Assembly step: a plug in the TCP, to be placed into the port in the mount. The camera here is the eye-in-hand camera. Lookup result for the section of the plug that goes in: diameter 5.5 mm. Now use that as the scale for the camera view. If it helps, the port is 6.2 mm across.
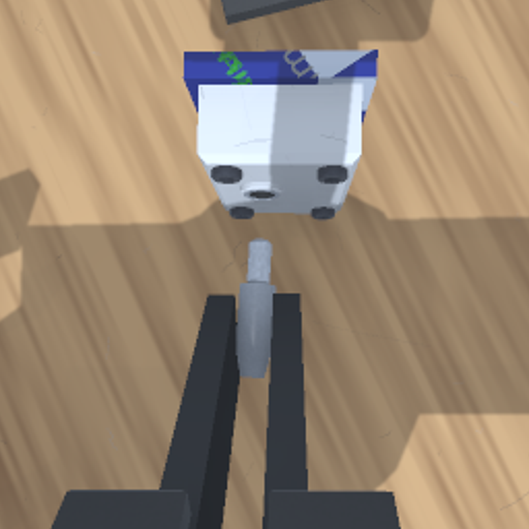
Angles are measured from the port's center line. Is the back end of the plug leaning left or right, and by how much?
Left, 2.6°
